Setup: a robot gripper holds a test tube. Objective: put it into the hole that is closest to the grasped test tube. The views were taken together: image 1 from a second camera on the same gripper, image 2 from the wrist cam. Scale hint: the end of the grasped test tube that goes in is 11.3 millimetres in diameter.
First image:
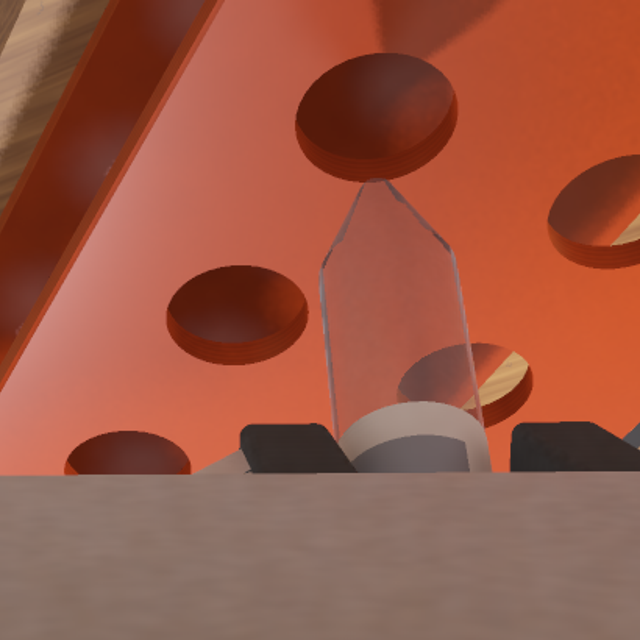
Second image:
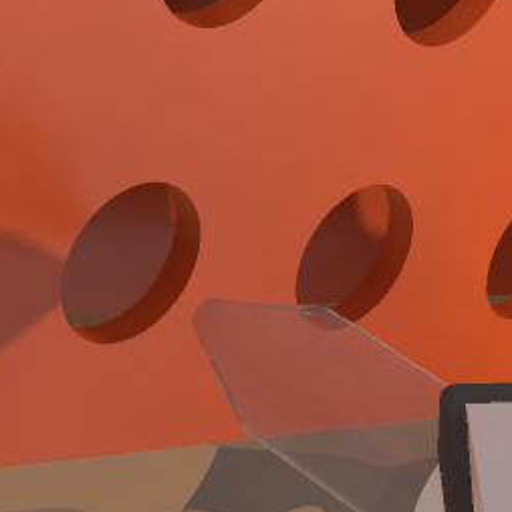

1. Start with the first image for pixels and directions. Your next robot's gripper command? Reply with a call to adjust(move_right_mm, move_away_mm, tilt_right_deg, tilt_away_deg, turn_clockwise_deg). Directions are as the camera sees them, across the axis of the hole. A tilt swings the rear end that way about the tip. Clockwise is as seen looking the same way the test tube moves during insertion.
adjust(0.8, -0.4, 0, 0, 0)
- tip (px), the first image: [376, 190]
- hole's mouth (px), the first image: [376, 120]
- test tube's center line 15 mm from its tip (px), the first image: [393, 317]
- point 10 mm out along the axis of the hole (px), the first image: [387, 197]
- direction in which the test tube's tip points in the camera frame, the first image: [-0.01, -0.81, 0.58]
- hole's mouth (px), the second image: [132, 264]
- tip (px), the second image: [205, 314]
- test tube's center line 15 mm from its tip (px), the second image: [335, 403]
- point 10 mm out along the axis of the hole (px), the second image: [212, 319]
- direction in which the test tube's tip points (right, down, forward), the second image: [-0.66, -0.49, 0.57]
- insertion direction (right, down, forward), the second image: [-0.66, -0.49, 0.57]
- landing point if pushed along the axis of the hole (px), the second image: [138, 268]
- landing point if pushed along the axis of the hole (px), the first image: [367, 125]

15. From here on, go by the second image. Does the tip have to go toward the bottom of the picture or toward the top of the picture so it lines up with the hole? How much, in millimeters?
0.0 mm
